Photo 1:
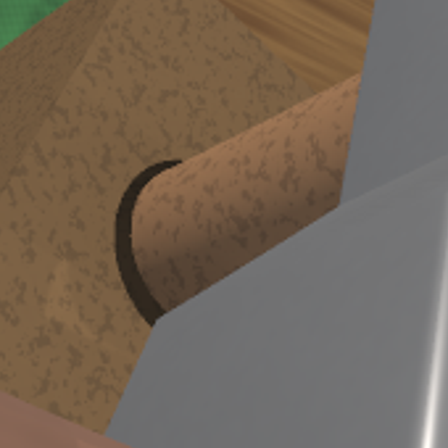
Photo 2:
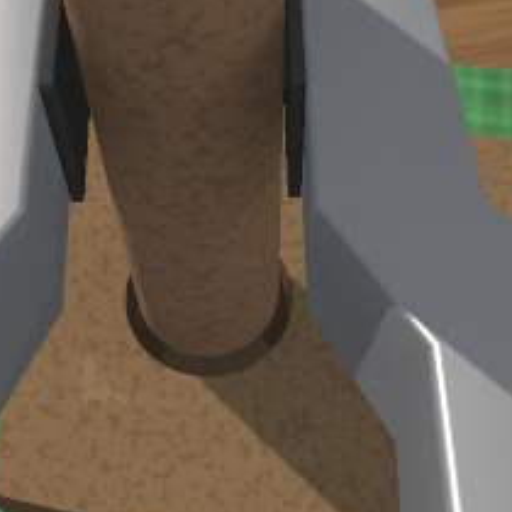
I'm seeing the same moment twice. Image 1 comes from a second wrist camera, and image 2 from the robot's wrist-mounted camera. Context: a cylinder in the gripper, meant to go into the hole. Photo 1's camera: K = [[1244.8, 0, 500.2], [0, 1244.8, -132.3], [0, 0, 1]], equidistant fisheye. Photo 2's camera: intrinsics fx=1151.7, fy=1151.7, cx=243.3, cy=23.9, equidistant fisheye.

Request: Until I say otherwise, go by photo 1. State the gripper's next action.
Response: It's lined up and straight, so slide it straight in.
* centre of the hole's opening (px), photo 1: (199, 257)
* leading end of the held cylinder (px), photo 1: (201, 249)
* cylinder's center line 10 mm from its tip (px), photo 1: (280, 216)
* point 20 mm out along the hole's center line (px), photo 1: (368, 186)
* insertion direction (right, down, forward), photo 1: [-0.76, 0.45, 0.47]
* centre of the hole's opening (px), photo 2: (208, 297)
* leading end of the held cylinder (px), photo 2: (208, 290)
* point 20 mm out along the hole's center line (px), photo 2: (198, 210)
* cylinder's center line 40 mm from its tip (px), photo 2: (183, 74)
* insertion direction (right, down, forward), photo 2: [0.02, 0.58, 0.81]
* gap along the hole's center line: 0.2 mm
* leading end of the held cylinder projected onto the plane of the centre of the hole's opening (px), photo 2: (208, 291)
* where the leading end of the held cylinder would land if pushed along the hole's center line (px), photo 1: (200, 249)
